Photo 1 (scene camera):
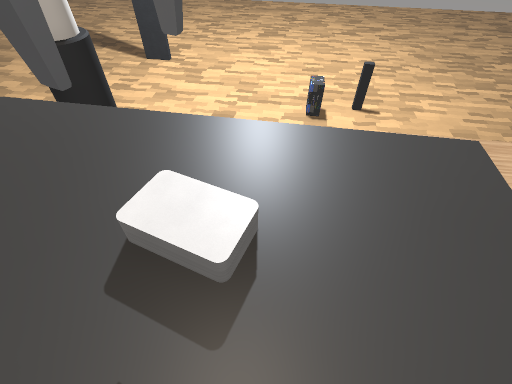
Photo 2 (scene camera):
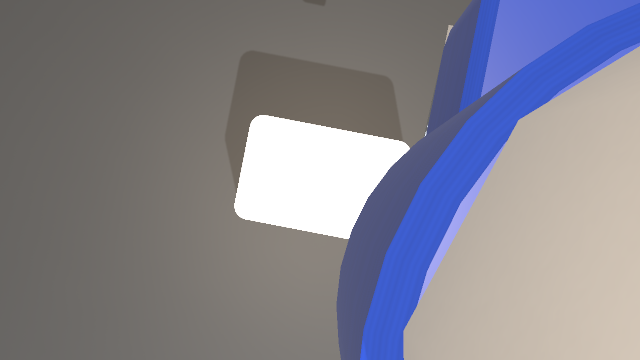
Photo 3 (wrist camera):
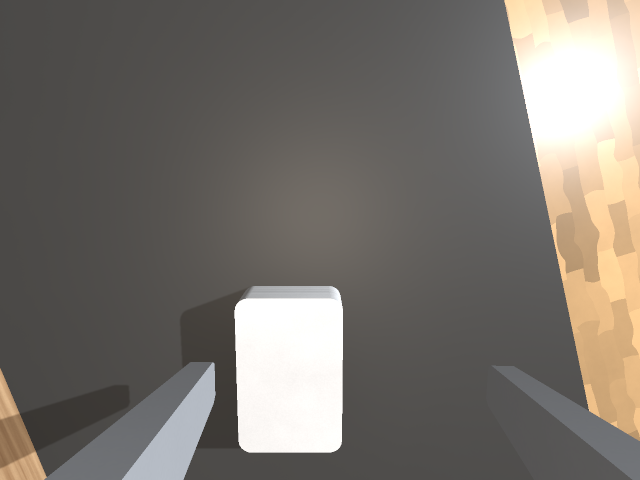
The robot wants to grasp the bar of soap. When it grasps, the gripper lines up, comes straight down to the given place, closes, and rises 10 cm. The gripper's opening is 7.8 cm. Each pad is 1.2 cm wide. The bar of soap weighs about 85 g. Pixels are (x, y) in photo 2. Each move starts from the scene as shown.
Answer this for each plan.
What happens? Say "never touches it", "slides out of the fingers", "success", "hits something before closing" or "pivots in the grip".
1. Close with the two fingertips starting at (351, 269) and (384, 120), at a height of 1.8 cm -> success
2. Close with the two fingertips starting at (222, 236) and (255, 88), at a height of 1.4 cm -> slides out of the fingers
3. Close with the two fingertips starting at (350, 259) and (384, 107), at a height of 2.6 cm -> never touches it
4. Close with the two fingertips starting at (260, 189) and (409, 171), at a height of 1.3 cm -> hits something before closing
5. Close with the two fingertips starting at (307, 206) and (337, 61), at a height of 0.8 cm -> hits something before closing
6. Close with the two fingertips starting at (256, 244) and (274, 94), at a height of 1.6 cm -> success
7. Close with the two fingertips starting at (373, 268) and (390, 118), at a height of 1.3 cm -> success
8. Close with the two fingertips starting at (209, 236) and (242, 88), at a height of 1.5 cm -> never touches it
